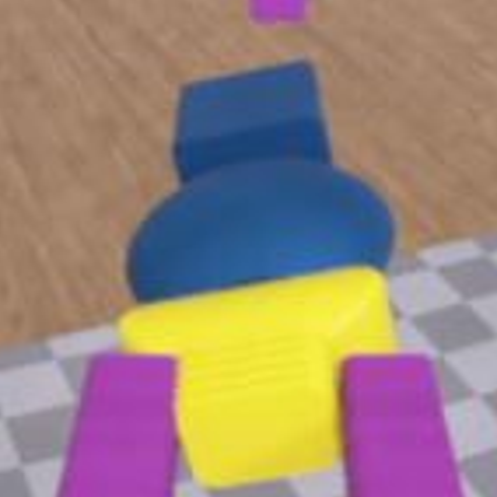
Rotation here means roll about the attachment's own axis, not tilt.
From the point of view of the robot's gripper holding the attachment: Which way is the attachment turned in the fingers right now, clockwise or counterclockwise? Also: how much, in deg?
counterclockwise, 12°
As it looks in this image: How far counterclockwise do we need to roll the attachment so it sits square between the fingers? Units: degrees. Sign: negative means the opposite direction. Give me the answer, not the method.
-12
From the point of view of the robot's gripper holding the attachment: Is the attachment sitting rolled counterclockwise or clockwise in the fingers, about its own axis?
counterclockwise
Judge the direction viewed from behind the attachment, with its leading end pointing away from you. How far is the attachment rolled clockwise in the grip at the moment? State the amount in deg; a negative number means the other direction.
-12
